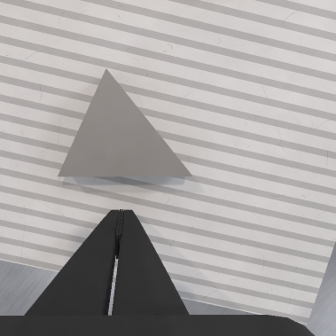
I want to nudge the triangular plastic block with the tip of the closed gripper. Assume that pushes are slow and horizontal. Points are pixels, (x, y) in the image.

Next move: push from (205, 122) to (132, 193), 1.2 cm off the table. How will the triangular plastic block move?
It slides, and turns clockwise by about 55° (seen from above).
